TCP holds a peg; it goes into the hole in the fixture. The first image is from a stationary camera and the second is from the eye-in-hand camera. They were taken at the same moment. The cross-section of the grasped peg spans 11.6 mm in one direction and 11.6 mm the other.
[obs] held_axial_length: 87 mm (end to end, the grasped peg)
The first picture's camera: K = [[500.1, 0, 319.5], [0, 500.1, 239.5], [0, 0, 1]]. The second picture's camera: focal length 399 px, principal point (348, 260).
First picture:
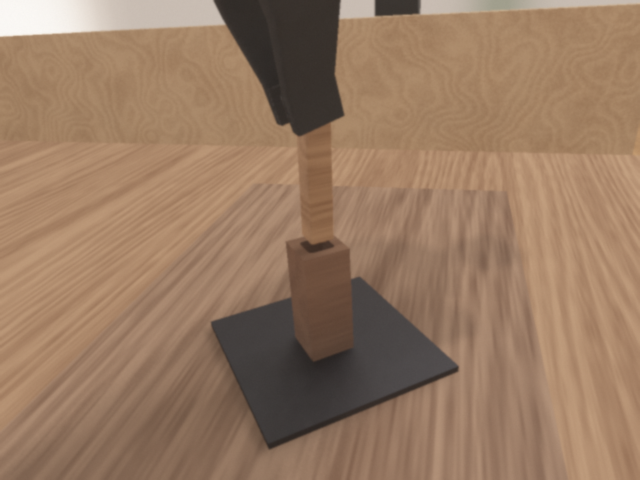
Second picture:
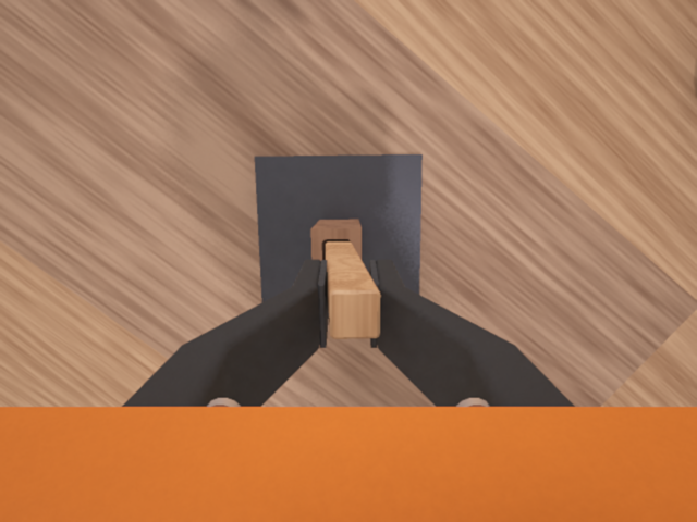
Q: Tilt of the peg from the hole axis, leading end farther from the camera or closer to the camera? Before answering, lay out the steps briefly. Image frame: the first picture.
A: If it were straight, the peg would be seen about 64° from end-on
It's seen about 60° from end-on
Its back end leans 64 - 60 = 4° closer to the camera, so its leading end points farther from the camera
=> farther
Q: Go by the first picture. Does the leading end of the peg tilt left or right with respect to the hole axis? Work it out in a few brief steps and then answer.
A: Leading end at (317, 237)
30 mm back along its center line: (315, 177)
If it were straight, that would be at (313, 175)
The difference has a component of 1.9 px right
At about 2.3 px/mm, that's 1.9 / 2.3 = 0.8 mm
Its back end leans asin(0.8 / 30) = 2° that way, so its leading end points left
=> left
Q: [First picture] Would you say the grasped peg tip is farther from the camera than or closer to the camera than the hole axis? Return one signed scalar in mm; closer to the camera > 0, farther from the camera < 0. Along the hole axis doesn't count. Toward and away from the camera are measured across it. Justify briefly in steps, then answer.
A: Leading end at (317, 237), hole at (316, 244)
Gap along the axis ≈ 4.3 mm
Pushed straight in, it lands at (318, 245)
Its miss has a component of 0.9 px closer to the camera
Scale that way ≈ 0.98 px/mm
Offset = 0.9 / 0.98 = 0.9 mm
=> 0.9
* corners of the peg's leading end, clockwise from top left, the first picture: (303, 234), (323, 230), (332, 239), (312, 244)
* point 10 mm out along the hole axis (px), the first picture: (315, 225)
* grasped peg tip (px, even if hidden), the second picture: (338, 254)
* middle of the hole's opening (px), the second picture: (336, 253)
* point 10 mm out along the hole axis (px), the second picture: (336, 257)
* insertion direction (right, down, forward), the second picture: [0.00, -0.18, 0.98]
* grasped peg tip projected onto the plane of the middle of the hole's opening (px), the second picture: (339, 253)
